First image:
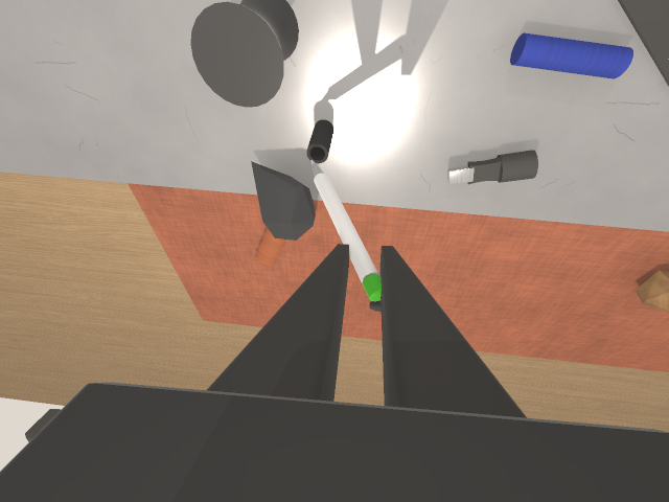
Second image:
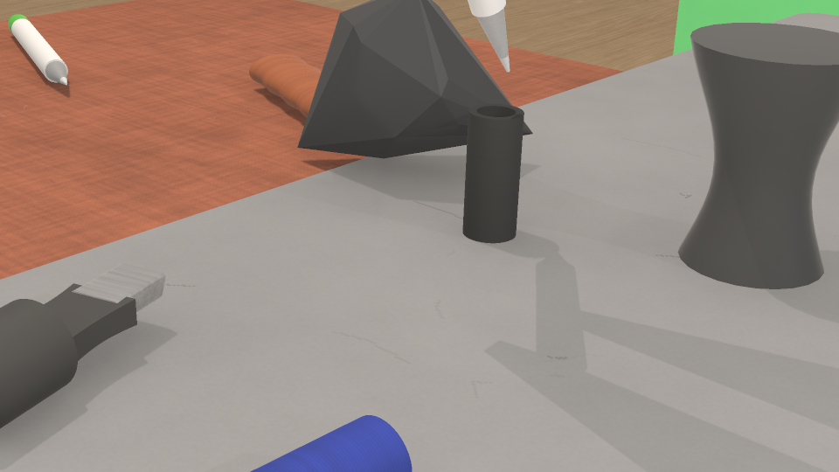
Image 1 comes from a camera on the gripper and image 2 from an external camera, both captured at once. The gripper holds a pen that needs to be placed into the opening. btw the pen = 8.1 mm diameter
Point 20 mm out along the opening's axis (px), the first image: [312, 172]
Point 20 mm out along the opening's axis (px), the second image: [501, 28]
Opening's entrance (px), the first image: [317, 153]
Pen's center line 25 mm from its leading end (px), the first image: [325, 187]
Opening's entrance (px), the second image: [496, 111]

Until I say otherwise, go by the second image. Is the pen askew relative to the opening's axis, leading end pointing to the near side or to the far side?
Far side

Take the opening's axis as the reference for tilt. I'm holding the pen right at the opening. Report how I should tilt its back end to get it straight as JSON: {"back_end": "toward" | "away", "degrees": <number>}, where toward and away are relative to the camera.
{"back_end": "away", "degrees": 19}
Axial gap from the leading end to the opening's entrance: 10 mm

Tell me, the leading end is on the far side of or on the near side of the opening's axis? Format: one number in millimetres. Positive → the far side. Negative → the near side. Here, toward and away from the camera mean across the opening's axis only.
1
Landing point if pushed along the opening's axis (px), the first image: [314, 151]
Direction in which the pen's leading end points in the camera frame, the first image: [-0.33, -0.74, 0.58]
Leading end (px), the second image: [508, 71]
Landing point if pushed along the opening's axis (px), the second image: [505, 110]
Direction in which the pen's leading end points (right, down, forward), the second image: [0.30, 0.73, 0.61]
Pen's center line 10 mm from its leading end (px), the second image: [497, 35]

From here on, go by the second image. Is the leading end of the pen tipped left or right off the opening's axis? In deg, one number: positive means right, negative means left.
17
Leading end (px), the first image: [311, 160]
